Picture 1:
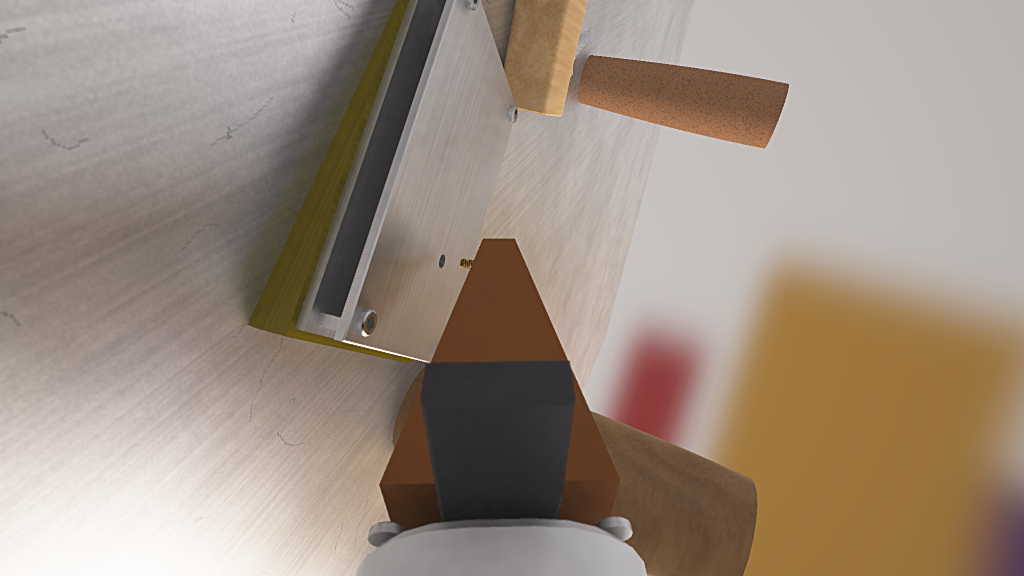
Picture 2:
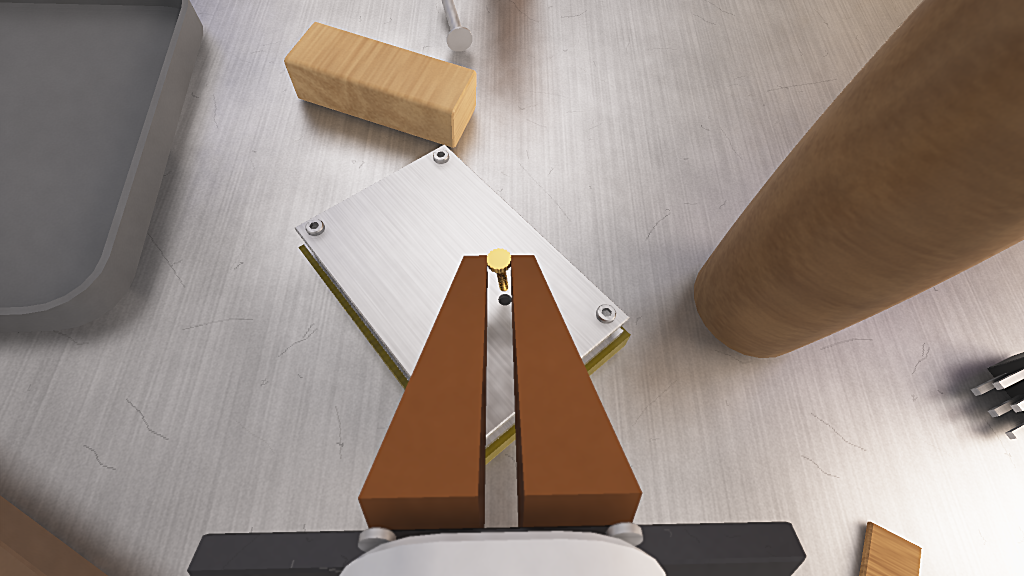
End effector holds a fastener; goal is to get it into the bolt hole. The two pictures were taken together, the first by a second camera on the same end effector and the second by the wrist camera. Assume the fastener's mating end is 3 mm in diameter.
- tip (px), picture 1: [461, 262]
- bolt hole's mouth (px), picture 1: [442, 261]
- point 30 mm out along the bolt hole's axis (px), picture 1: [538, 281]
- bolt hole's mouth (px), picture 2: [504, 299]
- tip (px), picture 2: [504, 287]
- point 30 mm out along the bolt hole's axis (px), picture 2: [505, 244]
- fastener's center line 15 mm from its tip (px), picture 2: [499, 261]
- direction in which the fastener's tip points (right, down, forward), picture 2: [0.08, 0.49, 0.87]
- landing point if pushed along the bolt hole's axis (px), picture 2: [504, 297]
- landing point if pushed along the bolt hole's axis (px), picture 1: [443, 258]
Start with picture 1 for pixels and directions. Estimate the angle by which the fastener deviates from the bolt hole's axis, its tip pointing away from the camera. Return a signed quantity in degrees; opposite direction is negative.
+4
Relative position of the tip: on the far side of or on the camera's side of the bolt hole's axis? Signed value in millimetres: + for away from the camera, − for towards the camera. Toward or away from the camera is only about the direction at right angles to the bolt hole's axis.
+0.5
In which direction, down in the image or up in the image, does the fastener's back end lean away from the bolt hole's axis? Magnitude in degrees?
up, 4°
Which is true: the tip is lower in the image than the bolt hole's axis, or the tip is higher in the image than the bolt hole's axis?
higher
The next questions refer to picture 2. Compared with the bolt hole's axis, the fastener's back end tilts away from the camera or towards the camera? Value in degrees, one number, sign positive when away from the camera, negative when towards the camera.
-1
